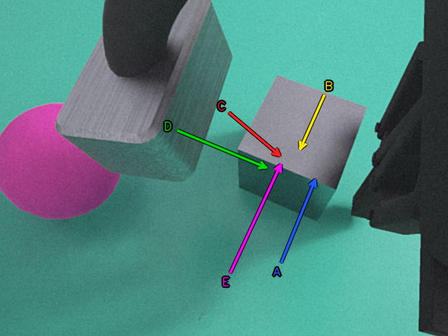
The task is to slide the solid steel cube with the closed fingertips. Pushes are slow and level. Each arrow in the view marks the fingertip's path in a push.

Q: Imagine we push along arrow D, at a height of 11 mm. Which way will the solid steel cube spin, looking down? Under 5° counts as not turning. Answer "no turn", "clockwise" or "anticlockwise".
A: anticlockwise
